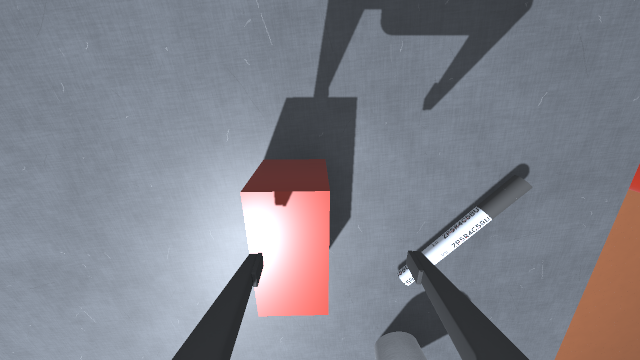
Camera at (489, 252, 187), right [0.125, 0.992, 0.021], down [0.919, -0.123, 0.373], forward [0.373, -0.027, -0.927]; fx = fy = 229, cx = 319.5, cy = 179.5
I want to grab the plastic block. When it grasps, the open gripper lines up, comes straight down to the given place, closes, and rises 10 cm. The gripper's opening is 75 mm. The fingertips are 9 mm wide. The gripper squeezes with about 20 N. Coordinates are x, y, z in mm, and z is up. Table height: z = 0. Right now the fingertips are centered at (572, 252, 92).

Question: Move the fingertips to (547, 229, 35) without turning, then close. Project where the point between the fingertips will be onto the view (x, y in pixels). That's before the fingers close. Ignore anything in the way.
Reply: (293, 179)

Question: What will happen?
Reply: It's held firmly, and lifts cleanly.
